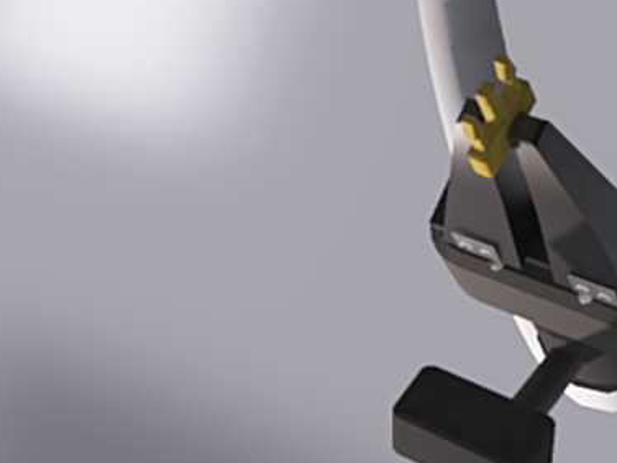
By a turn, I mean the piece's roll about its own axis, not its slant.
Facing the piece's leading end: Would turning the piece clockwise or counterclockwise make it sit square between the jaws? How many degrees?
4.7° counterclockwise
